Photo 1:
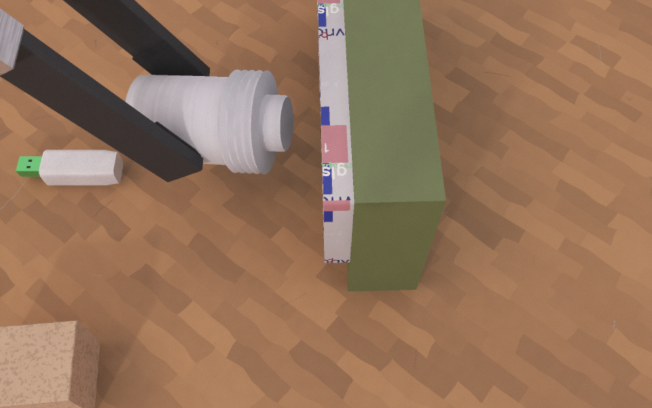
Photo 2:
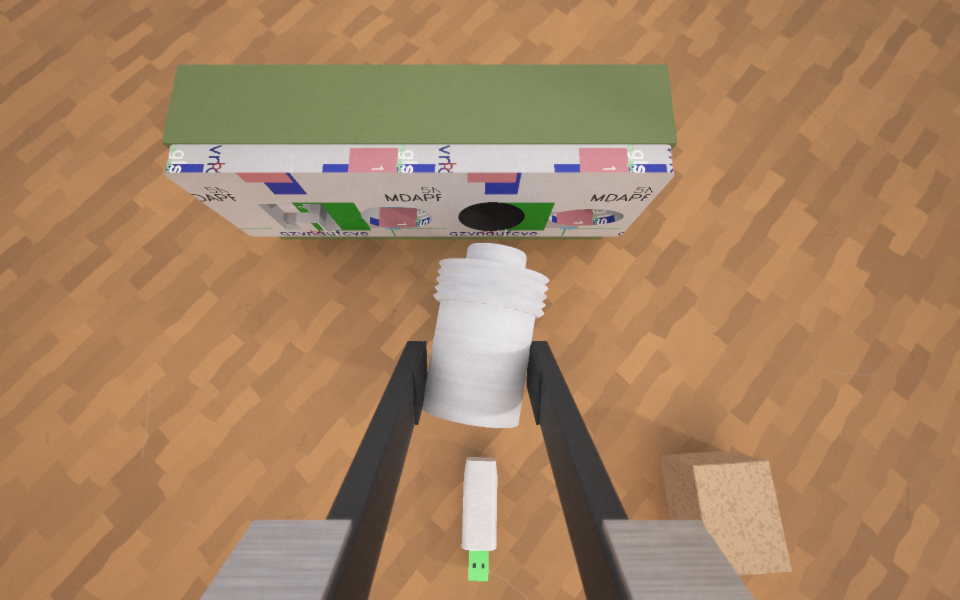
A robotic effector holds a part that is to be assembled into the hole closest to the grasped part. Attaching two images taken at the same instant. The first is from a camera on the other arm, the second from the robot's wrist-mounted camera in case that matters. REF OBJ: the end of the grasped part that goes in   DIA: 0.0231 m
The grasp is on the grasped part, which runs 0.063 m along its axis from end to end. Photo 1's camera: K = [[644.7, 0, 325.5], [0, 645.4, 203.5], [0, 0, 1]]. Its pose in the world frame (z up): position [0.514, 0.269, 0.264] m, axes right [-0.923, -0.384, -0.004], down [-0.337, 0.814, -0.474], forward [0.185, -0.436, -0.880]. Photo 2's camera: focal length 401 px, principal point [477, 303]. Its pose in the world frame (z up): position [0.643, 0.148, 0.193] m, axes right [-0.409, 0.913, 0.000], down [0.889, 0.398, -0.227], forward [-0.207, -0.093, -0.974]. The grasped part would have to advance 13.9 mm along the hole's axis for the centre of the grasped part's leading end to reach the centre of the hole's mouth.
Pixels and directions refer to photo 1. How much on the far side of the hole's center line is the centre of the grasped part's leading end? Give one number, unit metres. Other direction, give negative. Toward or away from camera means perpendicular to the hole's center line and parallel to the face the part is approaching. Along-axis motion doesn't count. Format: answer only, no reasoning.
-0.001

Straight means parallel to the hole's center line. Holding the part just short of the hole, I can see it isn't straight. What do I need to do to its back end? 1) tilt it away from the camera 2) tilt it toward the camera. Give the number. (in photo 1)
2

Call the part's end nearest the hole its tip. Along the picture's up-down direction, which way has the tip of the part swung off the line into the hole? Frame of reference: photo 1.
Downward

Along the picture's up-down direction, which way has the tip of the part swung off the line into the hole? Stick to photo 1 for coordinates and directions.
Downward
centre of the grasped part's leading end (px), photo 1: [287, 123]
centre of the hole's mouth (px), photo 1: [320, 118]
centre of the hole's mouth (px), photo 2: [491, 217]
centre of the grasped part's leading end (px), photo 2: [497, 251]
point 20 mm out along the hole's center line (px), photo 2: [491, 266]
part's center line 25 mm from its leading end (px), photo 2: [486, 314]
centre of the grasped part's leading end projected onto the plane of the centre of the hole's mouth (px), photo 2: [497, 218]
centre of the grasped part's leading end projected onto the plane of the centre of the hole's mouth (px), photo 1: [320, 122]
